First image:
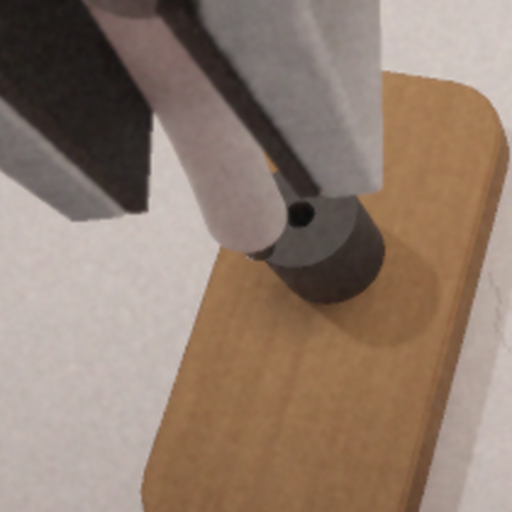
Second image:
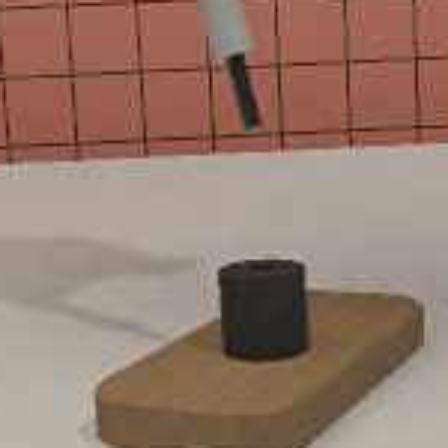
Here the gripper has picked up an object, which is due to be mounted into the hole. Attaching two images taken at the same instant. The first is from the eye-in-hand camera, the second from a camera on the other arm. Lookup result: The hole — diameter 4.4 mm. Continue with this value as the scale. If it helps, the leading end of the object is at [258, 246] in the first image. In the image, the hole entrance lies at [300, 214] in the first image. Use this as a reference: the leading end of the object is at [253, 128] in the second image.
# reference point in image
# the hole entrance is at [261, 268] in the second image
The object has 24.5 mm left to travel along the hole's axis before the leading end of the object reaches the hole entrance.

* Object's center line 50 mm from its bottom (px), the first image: [201, 109]
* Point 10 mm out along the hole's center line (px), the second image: [259, 215]
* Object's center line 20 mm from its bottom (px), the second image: [227, 30]
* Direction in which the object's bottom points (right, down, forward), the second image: [0.26, 0.97, -0.05]
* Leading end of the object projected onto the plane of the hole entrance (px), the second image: [259, 251]
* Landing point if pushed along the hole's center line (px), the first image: [319, 312]

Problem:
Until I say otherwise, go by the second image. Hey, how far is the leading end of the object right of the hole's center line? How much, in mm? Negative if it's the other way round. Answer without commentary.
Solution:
0

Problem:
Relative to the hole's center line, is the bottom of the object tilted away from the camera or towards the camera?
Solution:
Towards

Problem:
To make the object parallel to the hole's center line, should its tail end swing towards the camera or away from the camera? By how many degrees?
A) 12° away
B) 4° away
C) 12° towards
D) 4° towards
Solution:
C

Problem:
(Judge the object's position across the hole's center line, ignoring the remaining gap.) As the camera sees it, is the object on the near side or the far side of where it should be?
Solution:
the far side

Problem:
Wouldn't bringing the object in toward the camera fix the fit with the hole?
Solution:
Yes

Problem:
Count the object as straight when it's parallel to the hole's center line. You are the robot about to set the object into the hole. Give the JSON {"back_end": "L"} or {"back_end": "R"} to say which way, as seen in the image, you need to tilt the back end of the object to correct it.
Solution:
{"back_end": "R"}

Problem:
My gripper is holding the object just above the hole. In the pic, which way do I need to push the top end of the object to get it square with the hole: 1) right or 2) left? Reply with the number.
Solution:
1

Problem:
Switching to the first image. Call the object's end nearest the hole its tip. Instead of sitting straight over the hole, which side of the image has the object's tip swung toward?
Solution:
Left

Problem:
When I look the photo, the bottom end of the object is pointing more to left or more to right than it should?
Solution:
left
